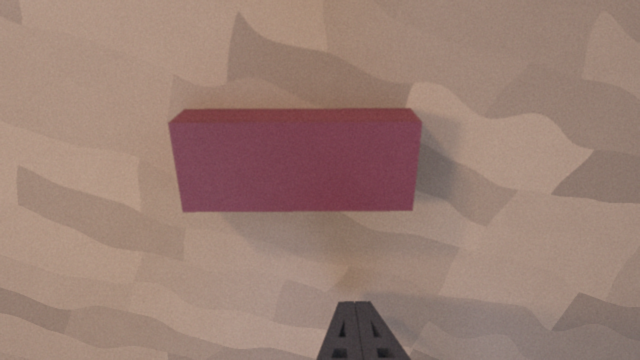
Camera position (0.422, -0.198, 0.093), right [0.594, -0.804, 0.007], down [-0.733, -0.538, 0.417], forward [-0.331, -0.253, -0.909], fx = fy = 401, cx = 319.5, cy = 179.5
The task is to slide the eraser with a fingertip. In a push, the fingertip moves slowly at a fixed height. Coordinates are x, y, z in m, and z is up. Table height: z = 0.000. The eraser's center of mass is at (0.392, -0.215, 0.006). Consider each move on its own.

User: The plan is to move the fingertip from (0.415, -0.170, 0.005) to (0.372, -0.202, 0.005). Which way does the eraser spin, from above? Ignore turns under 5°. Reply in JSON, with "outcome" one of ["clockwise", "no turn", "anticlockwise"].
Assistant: {"outcome": "anticlockwise"}

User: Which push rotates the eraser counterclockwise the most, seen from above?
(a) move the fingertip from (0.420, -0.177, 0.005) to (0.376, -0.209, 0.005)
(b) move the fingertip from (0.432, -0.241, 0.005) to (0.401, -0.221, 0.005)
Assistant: (a)

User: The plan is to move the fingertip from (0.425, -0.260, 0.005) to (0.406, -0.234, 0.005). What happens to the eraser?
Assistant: It slides along with almost no turn.

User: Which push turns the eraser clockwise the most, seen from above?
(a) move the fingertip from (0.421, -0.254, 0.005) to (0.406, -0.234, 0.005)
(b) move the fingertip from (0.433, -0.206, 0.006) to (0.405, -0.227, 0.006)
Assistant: (b)

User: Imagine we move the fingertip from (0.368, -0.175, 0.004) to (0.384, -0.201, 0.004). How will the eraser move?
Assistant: It slides along with almost no turn.
